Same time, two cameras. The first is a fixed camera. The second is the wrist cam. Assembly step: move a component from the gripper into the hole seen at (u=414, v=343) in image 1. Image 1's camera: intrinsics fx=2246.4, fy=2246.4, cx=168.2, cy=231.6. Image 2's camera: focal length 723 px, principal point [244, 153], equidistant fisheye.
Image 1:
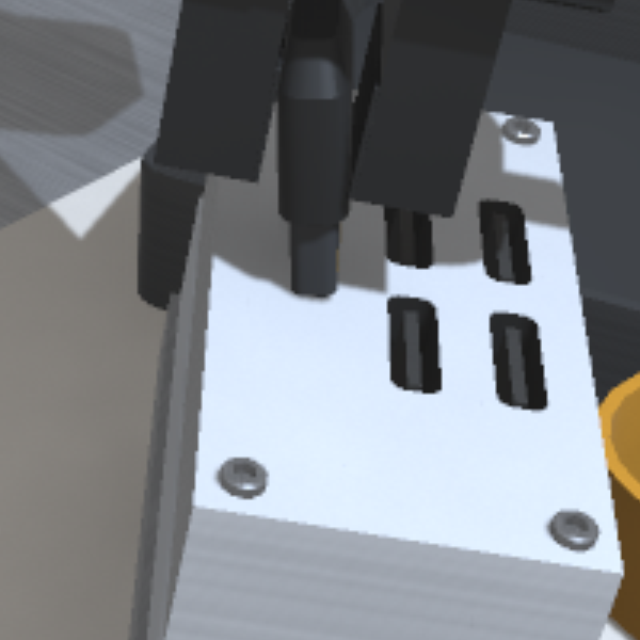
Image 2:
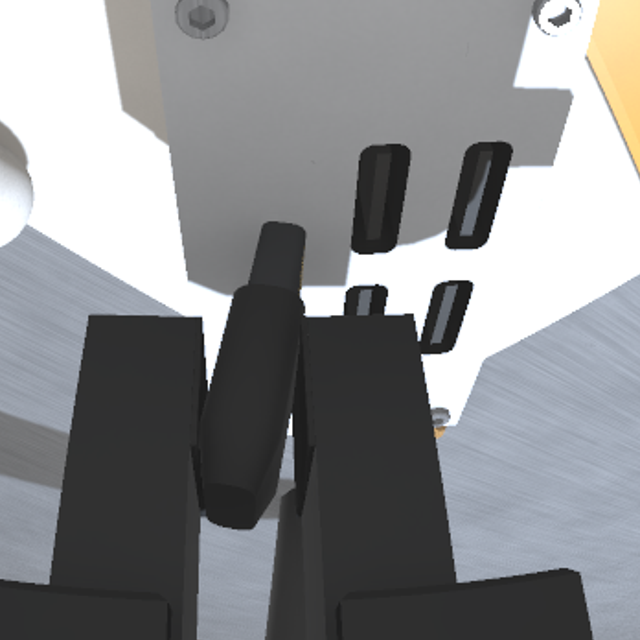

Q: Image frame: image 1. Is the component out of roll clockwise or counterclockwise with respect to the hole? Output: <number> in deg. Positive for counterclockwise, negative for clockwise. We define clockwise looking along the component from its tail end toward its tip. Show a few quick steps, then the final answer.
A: Across its tip, its midline runs from [293, 254] to [339, 255]
Matched to the hole, that would run from [293, 255] to [339, 255]
So it's rolled about 2° clockwise
Answer: -2
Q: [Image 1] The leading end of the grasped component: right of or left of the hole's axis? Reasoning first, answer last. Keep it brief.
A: Tip at [316, 255], hole at [414, 343]
Gap along the axis ≈ 0.7 mm
Pushed straight in, it lands at [315, 259]
Its miss has a component of 116.0 px left
Scale that way ≈ 7.61 px/mm
Offset = 116.0 / 7.61 = 15.2 mm
Answer: left
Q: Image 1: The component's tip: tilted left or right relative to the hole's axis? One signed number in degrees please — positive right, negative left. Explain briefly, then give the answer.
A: Tip at [316, 255]
30 mm back along its center line: [315, 59]
If it were straight, that would be at [361, 63]
The difference has a component of 44.7 px left
At about 7.87 px/mm, that's 44.7 / 7.87 = 5.7 mm
Its tail end leans asin(5.7 / 30) = 11° that way, so its tip points right
Answer: 11
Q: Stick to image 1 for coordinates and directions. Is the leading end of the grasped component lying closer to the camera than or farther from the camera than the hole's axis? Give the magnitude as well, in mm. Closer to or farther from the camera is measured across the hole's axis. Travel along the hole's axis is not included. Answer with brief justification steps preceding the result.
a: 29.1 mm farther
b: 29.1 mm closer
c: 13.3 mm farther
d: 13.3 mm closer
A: Image 1: tip at [316, 255], hole at [414, 343]
Image 2: tip at [281, 269], hole at [362, 324]
Let g be the gap along the axis, d the offset away from image 1's camera, and s the offset to the right in image 1
s ≈ -15.2 mm
In image 1 it looks 8.0 mm out along the axis: 0.82 g + 0.58 d + 0.02 s = 8.0
In image 2 it looks -9.3 mm out along the axis: 0.82 g - 0.54 d + 0.18 s = -9.3
Solving: g = 0.7 mm, d = 13.3 mm
Answer: c
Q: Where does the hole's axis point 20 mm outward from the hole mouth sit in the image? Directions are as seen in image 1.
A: [448, 216]
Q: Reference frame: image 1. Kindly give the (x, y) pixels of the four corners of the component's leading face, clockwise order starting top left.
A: [297, 214], [341, 215], [336, 298], [290, 297]
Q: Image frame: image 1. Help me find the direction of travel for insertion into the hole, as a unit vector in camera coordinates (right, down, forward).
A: [-0.15, 0.82, 0.56]
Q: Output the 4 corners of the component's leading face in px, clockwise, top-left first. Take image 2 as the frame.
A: [261, 218], [307, 224], [298, 313], [259, 307]
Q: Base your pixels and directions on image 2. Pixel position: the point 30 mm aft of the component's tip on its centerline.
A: [241, 457]
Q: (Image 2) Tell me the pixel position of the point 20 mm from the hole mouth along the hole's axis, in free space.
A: [375, 435]
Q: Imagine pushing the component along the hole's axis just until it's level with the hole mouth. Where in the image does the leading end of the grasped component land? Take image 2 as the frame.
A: [281, 265]
